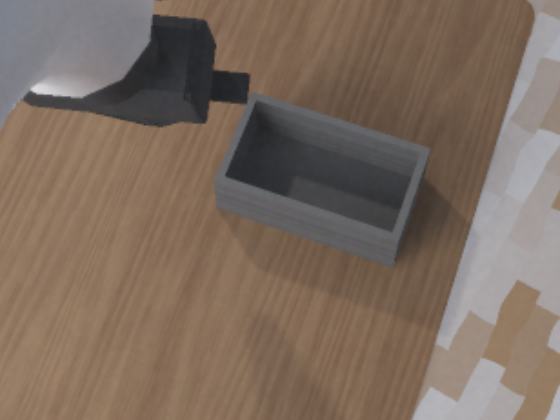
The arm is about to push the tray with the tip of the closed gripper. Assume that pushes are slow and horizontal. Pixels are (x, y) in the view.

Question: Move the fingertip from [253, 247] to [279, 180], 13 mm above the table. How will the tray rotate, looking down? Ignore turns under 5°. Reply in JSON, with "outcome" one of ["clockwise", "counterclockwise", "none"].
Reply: {"outcome": "clockwise"}
